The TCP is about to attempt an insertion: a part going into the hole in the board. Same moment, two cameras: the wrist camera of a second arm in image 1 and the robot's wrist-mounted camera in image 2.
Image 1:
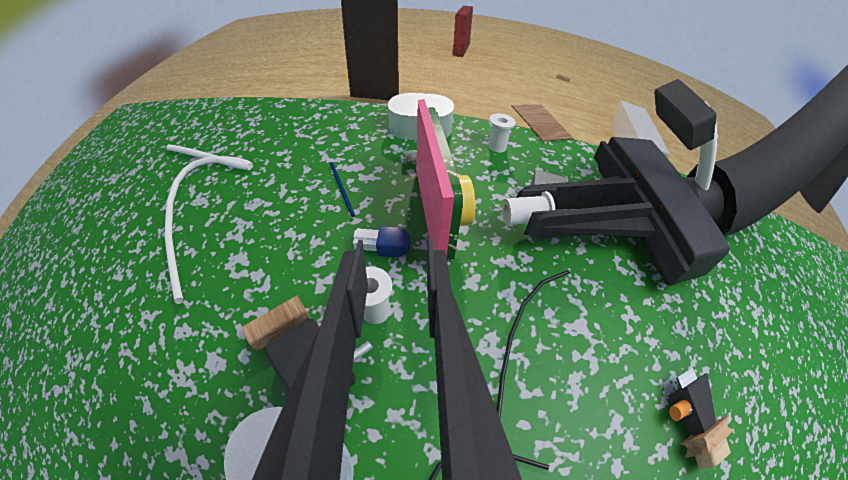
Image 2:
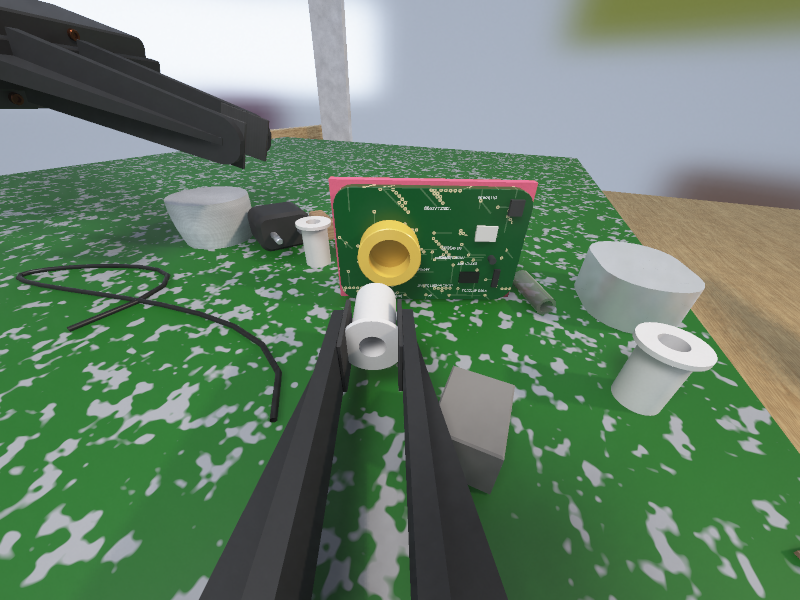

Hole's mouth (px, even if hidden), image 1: [468, 200]
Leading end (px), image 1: [506, 211]
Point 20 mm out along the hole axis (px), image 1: [500, 198]
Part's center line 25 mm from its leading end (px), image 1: [542, 209]
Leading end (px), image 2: [376, 299]
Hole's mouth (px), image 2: [389, 259]
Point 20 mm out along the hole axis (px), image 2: [389, 280]
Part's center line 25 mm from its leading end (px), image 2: [373, 340]
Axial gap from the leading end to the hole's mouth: 23.8 mm
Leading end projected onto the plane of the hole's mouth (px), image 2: [378, 272]
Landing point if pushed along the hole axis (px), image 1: [469, 214]
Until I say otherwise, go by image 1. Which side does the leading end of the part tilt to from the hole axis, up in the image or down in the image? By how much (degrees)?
0°
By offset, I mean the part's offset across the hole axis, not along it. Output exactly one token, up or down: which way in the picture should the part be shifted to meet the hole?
up
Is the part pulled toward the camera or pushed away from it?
pushed
